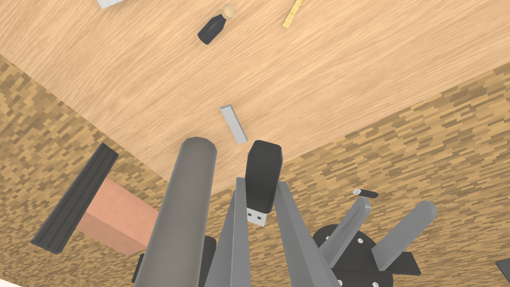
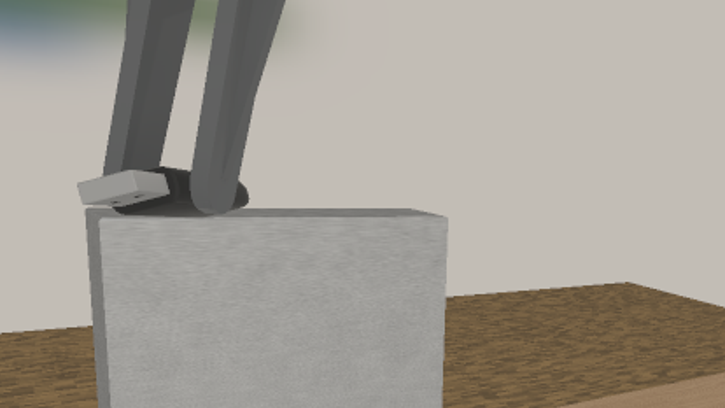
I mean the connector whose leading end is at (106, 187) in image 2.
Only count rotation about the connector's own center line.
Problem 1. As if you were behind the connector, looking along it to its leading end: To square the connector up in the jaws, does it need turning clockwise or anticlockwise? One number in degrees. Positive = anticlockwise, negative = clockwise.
17.9

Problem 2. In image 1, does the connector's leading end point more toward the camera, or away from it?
away

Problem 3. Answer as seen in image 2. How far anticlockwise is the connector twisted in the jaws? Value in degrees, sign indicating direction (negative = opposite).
17.9
